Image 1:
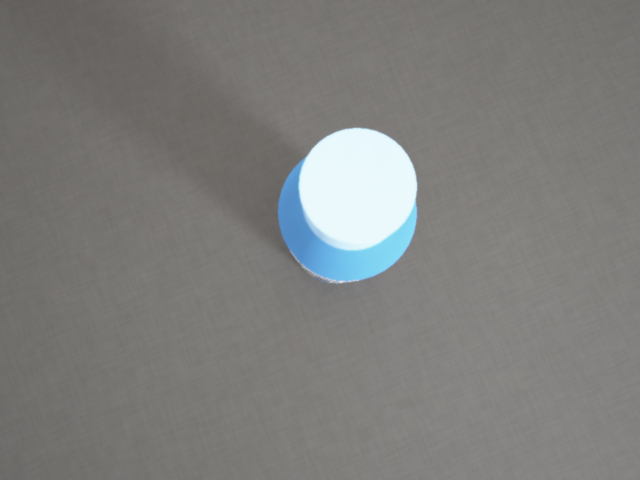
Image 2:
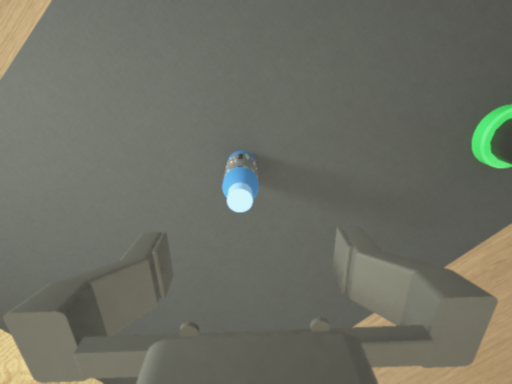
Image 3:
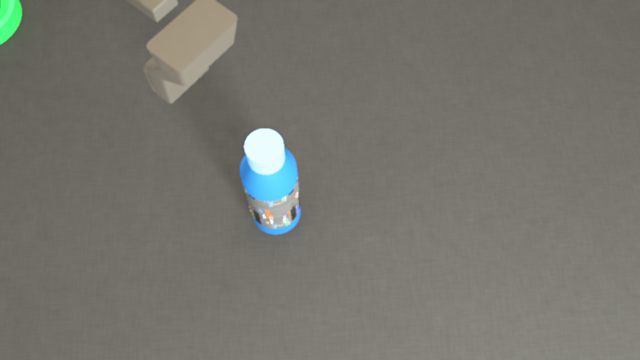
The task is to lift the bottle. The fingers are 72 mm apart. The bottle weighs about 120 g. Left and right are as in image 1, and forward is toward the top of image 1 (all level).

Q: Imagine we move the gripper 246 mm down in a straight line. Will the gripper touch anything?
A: No.
